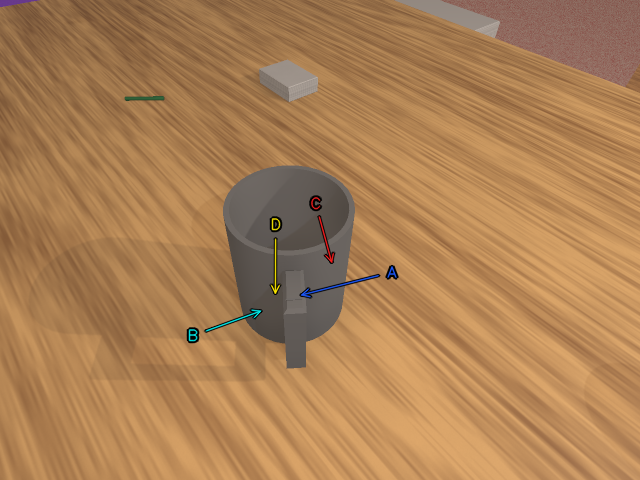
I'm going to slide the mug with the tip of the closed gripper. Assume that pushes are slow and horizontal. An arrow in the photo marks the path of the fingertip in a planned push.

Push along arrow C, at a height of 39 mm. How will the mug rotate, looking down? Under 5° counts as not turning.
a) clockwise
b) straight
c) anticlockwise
a
